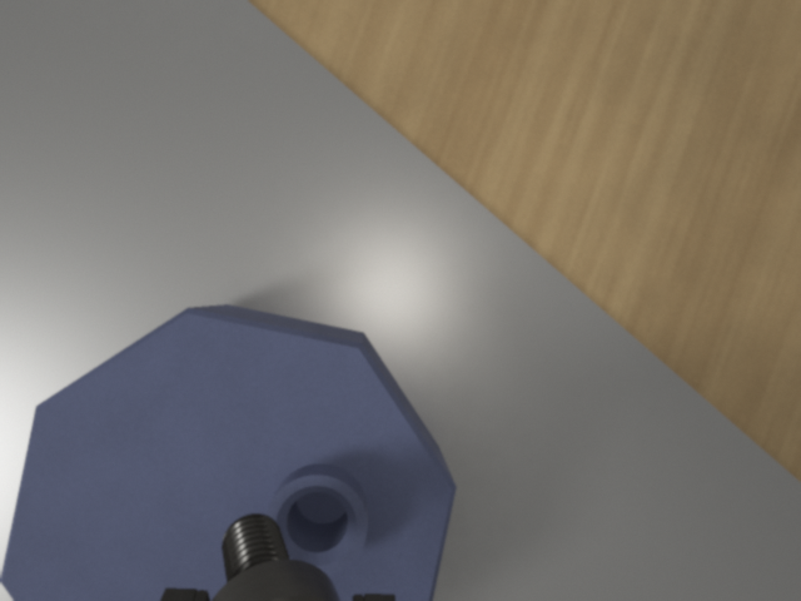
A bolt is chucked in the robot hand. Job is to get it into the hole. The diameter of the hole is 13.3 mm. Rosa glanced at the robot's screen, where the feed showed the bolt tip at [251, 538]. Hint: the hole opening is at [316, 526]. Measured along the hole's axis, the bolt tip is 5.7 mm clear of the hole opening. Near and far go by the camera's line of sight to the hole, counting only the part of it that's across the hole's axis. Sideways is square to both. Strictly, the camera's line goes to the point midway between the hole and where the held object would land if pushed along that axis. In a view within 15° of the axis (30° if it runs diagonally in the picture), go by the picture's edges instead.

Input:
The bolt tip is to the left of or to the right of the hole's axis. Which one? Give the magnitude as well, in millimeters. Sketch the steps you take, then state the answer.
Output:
Tip at [251, 538], hole at [316, 526]
Gap along the axis ≈ 5.7 mm
Pushed straight in, it lands at [257, 527]
Its miss has a component of 55.3 px to the left
Scale that way ≈ 4.68 px/mm
Offset = 55.3 / 4.68 = 11.8 mm
Final answer: Left, 11.8 mm

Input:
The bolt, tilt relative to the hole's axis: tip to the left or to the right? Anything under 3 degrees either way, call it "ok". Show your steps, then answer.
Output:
Tip at [251, 538]
10 mm back along its center line: [258, 568]
If it were straight, that would be at [240, 562]
The difference has a component of 19.2 px to the right
At about 5.37 px/mm, that's 19.2 / 5.37 = 3.6 mm
Its rear end leans asin(3.6 / 10) = 21° that way, so its tip points to the left
Final answer: Left

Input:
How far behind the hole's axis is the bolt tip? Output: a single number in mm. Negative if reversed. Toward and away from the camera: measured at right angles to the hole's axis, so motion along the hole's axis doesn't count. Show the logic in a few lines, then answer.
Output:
Tip at [251, 538], hole at [316, 526]
Gap along the axis ≈ 5.7 mm
Pushed straight in, it lands at [257, 527]
Its miss has a component of 20.4 px away from the viewer
Scale that way ≈ 4.68 px/mm
Offset = 20.4 / 4.68 = 4.4 mm
Final answer: 4.4

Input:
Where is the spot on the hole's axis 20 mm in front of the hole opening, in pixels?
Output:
[305, 571]

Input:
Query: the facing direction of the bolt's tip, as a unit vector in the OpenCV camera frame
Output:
[-0.37, -0.17, 0.91]

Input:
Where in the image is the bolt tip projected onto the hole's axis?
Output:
[313, 537]
